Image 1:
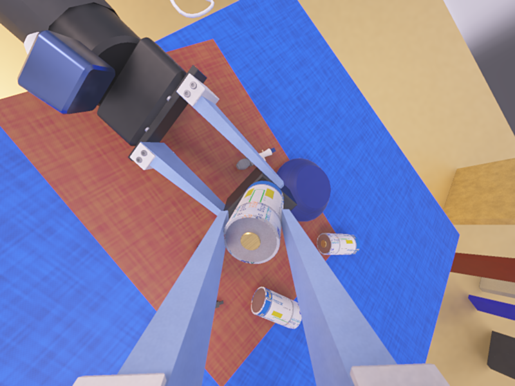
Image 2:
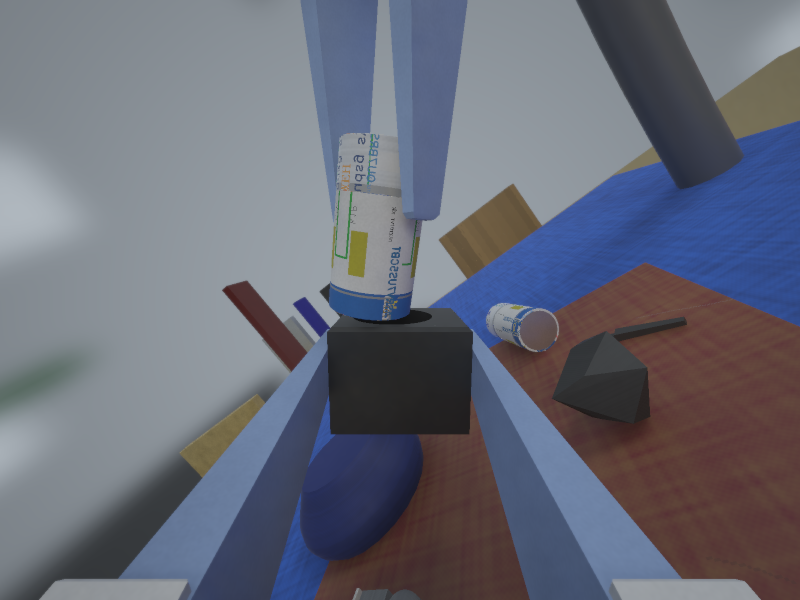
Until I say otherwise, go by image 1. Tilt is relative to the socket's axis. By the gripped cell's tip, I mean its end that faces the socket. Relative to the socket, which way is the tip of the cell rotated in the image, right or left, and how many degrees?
Right, 10 degrees

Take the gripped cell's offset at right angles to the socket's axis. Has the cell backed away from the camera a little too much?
No

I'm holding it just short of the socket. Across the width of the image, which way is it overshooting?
To the right.

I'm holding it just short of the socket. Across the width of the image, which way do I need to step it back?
To the left.

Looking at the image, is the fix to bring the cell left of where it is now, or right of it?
The fix is to bring it left.
